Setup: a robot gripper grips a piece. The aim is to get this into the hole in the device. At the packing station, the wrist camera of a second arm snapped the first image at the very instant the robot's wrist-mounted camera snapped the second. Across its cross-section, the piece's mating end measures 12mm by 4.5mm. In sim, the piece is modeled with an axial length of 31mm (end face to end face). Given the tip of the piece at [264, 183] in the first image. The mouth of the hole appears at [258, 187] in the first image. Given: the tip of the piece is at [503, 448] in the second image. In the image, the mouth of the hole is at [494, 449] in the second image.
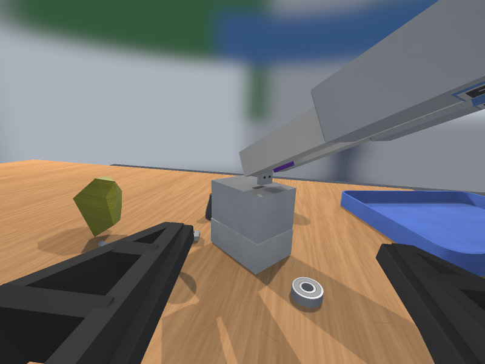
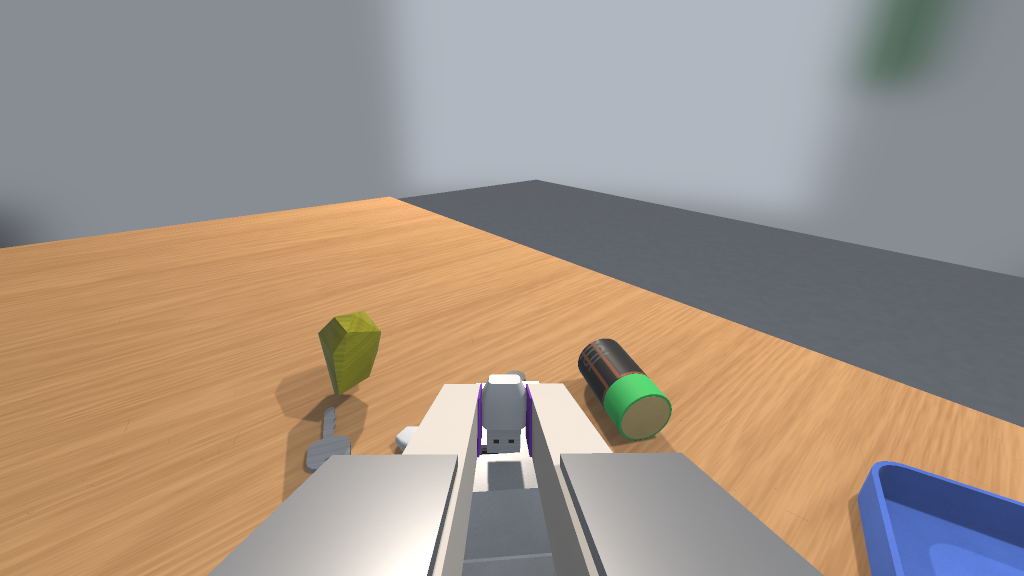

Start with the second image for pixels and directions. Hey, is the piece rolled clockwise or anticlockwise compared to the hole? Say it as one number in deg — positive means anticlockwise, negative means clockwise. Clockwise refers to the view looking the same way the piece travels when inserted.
-4
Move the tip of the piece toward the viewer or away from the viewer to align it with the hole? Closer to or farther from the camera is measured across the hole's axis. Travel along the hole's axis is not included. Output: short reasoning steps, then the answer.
The second image: lower end at [503, 448], hole at [494, 449]
The first image: lower end at [264, 183], hole at [258, 187]
Let g be the gap along the axis, d the offset away from the second image's camera, and s the offset to the right in the second image
s ≈ 3.3 mm
In the second image it looks 0.1 mm out along the axis: 0.71 g + 0.71 d - 0.01 s = 0.1
In the first image it looks 2.9 mm out along the axis: 0.96 g + 0.2 d + 0.17 s = 2.9
Solving: g = 3.0 mm, d = -2.8 mm
Final answer: away
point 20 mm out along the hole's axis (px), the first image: [260, 161]
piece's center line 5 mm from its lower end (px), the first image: [265, 177]
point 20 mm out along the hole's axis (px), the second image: [494, 406]
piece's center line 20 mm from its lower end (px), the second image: [504, 404]
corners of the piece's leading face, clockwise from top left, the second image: [487, 444], [519, 443], [520, 453], [486, 453]
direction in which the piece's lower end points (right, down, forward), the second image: [-0.02, 0.91, 0.41]
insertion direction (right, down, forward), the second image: [-0.02, 0.91, 0.41]
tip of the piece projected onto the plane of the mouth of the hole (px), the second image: [503, 454]
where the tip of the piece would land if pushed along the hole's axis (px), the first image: [264, 187]
